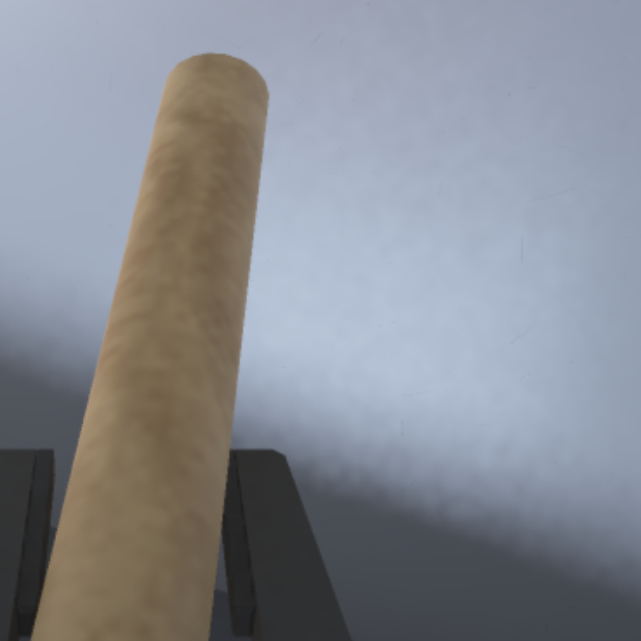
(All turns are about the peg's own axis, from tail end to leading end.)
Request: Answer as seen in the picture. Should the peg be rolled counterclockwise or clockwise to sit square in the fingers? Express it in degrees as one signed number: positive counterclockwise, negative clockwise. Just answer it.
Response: 8
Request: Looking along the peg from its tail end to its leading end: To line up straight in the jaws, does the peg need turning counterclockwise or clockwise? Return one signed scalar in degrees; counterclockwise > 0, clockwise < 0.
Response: 8
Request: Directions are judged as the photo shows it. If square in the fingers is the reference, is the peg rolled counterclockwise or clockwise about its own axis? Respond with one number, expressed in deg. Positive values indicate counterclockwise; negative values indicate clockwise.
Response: -8
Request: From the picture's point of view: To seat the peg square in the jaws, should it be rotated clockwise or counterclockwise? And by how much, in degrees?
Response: Counterclockwise, 8 degrees
